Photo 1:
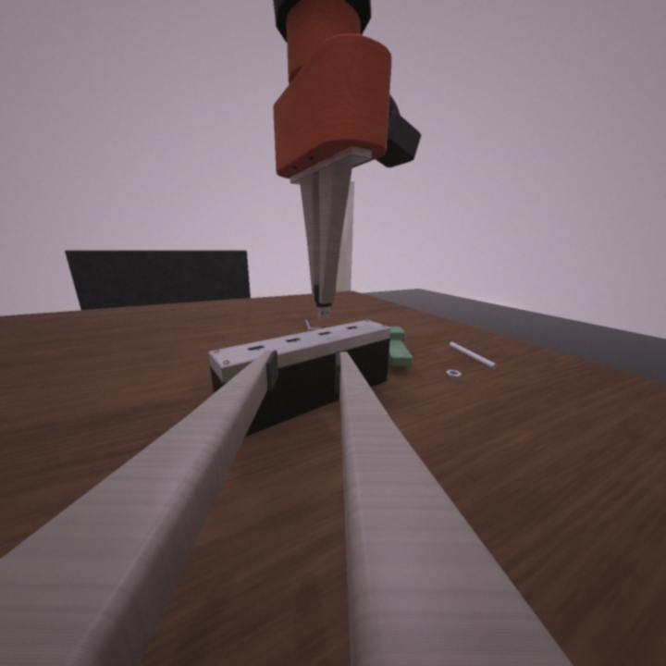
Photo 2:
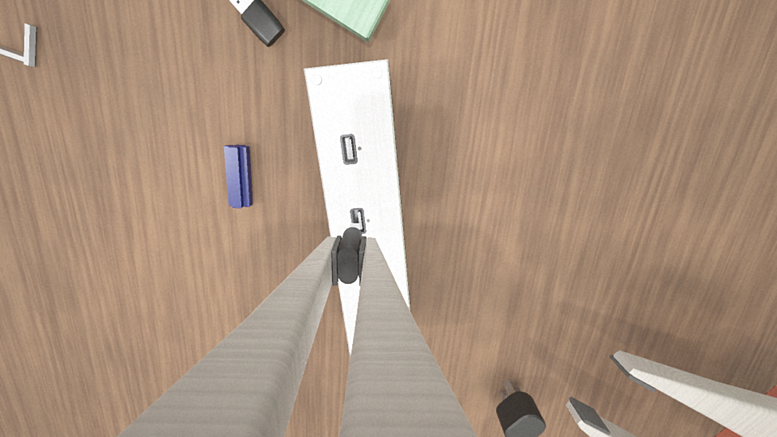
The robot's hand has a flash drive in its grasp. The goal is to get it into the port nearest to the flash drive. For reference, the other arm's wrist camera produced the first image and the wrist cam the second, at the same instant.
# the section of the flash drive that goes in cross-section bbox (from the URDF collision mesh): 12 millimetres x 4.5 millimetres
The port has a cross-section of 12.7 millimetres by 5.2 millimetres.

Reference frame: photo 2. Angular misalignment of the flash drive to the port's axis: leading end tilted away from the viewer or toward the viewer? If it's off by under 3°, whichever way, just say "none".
none
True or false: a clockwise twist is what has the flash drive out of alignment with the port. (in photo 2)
True
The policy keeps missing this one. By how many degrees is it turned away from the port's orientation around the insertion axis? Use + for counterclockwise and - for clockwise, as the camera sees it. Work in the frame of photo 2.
-7°
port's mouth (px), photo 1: (324, 333)
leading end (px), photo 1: (323, 317)
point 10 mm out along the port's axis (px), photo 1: (324, 324)
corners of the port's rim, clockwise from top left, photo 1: (318, 333), (328, 331), (330, 333), (321, 335)
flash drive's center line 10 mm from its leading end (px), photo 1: (324, 308)
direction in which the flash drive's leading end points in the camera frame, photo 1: [-0.01, 0.95, 0.31]
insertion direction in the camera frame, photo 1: [-0.01, 0.95, 0.31]
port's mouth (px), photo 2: (358, 221)
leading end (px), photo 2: (355, 234)
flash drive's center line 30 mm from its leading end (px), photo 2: (348, 262)
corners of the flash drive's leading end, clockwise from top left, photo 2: (350, 222), (359, 223), (359, 246), (350, 246)
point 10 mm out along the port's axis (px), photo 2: (356, 227)
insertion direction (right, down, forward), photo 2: [0.00, -0.30, 0.95]
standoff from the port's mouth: 17.5 mm
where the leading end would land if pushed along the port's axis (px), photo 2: (358, 222)
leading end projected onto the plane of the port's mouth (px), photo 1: (323, 333)
